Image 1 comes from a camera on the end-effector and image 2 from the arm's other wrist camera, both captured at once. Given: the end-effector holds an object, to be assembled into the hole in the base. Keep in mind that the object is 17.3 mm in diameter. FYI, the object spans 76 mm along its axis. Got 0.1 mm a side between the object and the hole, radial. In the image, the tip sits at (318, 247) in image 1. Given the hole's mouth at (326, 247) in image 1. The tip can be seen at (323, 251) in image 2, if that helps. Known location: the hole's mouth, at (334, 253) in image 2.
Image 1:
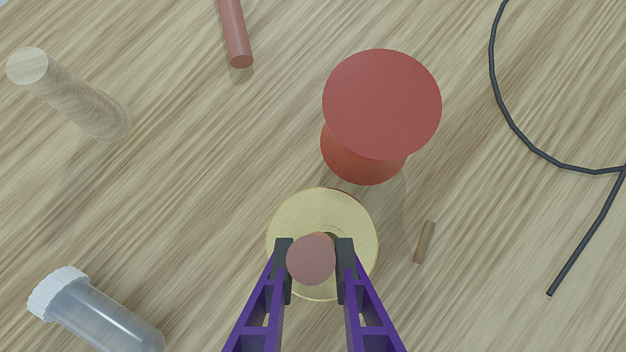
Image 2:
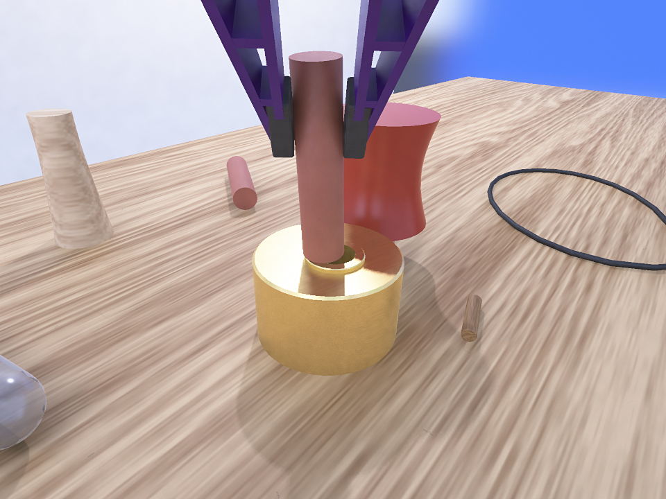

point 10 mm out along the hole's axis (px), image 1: (327, 246)
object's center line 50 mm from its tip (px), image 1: (314, 254)
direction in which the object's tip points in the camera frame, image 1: [0.04, 0.13, 0.99]
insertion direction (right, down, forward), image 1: [0.00, 0.21, 0.98]
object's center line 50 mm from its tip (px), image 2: (318, 134)
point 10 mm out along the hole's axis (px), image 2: (335, 232)
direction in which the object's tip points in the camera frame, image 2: [0.02, 0.82, 0.57]
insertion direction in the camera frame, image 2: [-0.02, 0.87, 0.49]
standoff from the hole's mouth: 1.0 mm
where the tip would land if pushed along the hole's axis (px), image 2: (323, 253)
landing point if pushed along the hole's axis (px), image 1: (318, 247)

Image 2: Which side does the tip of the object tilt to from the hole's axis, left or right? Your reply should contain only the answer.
right

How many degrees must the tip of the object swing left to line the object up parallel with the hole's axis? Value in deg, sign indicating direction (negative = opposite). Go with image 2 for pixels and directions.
2

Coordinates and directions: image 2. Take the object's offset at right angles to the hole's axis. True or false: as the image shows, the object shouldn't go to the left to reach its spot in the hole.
True

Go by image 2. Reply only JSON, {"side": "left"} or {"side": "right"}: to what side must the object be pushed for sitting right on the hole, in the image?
{"side": "right"}

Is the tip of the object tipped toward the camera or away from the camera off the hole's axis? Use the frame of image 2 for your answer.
away

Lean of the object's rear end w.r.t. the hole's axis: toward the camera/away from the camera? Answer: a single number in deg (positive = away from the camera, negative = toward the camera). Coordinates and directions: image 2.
-5
